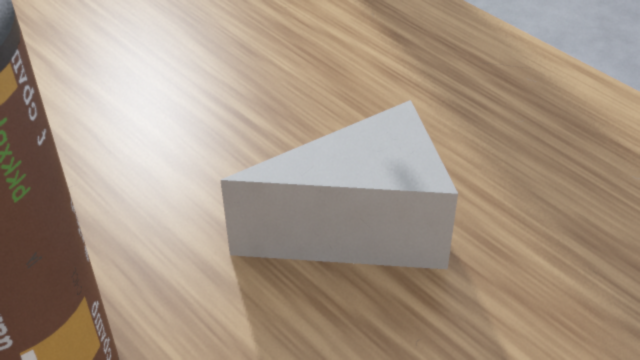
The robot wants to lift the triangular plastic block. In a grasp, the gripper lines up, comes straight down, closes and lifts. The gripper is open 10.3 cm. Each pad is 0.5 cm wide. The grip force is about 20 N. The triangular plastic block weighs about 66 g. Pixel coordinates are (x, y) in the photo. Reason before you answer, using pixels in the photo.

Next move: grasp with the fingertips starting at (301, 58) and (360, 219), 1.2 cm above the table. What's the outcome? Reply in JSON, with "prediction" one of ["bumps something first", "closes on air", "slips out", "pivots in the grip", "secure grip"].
Way in: a finger hits the triangular plastic block at (356, 168).
Answer: {"prediction": "bumps something first"}
